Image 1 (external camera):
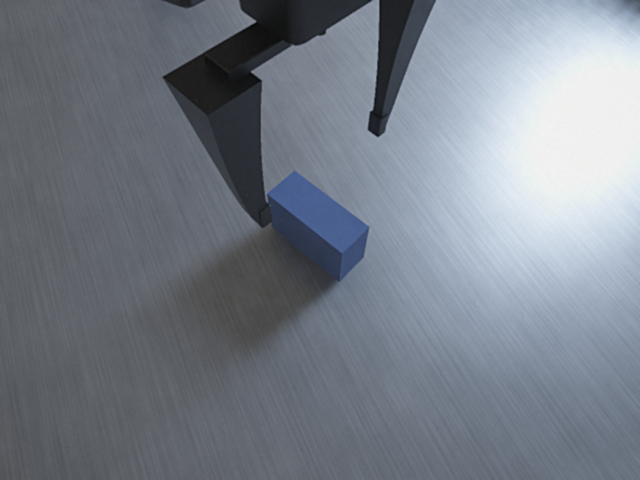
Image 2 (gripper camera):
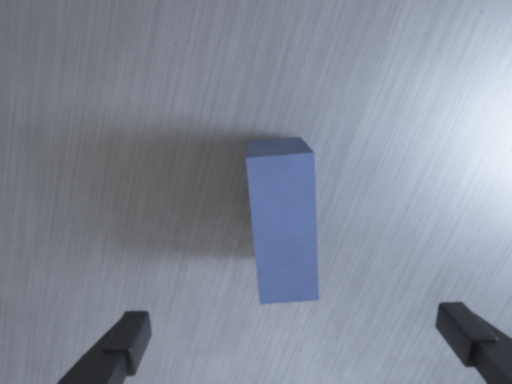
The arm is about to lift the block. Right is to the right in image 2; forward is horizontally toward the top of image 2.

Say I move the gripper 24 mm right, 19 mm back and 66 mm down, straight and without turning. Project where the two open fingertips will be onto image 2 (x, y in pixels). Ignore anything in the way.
[236, 269] and [411, 264]

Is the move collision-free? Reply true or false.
true
